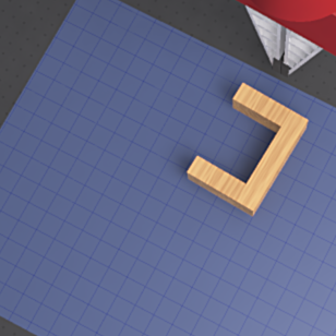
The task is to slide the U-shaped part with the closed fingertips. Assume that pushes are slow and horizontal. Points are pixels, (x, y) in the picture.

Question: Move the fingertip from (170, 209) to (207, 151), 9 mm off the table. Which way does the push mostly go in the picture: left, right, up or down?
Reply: up

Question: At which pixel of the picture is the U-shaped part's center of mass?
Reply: (255, 154)

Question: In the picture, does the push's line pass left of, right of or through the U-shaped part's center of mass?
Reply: Left of it

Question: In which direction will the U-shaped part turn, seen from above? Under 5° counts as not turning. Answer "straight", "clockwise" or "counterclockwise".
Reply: clockwise
